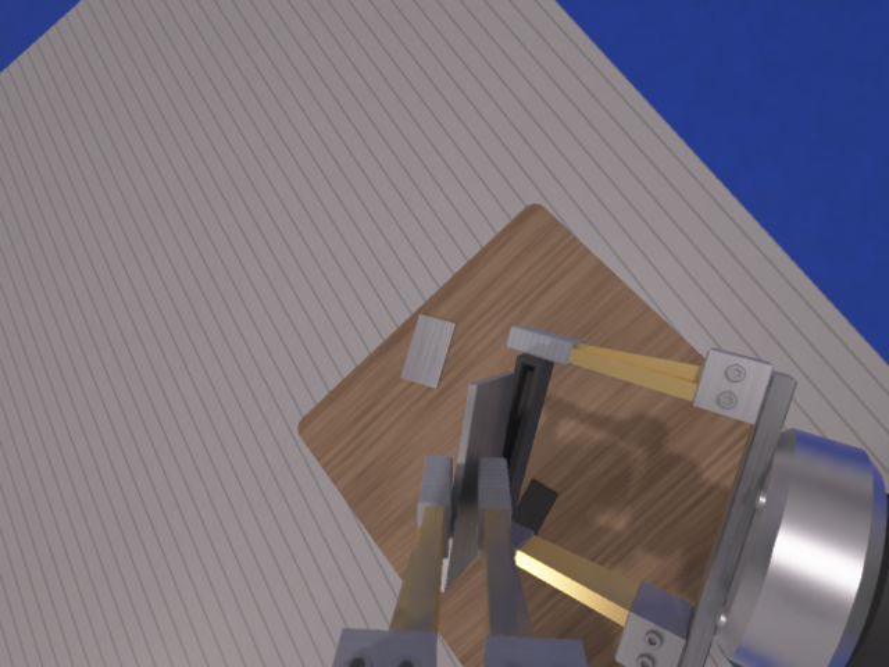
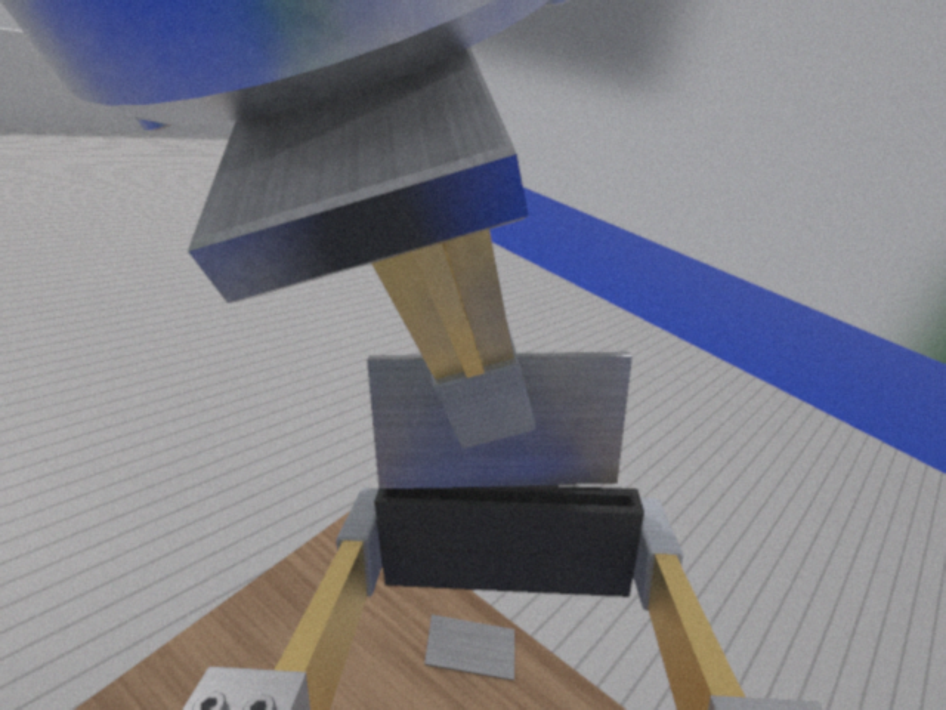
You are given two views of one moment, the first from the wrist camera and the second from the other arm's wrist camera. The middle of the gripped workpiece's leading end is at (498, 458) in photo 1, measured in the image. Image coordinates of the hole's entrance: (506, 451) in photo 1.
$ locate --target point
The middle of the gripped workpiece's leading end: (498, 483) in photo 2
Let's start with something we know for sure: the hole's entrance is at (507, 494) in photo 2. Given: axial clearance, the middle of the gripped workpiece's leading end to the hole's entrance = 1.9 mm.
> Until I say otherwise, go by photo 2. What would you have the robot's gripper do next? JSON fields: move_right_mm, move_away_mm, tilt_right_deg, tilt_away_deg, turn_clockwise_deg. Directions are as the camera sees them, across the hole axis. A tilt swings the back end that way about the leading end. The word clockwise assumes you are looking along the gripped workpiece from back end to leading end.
{"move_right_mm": 2.4, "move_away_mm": -1.8, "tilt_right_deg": 0, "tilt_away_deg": -4, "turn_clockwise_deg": 5}
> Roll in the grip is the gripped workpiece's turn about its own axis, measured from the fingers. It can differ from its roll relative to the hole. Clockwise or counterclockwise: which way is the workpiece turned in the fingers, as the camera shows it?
clockwise
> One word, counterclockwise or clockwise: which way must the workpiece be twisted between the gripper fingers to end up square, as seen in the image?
counterclockwise
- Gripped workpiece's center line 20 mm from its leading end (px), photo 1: (476, 474)
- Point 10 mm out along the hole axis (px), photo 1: (498, 460)
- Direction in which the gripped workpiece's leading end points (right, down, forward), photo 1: [0.41, -0.02, 0.91]
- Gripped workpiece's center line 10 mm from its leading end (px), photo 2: (498, 449)
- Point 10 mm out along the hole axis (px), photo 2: (508, 463)
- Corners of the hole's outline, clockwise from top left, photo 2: (388, 485), (630, 493), (633, 505), (385, 495)
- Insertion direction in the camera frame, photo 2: [0.01, 0.89, 0.47]
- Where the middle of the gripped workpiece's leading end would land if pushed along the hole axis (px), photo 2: (498, 489)
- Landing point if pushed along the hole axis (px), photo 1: (499, 456)
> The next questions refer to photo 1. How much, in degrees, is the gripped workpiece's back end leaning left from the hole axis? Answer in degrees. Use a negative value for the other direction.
4.3
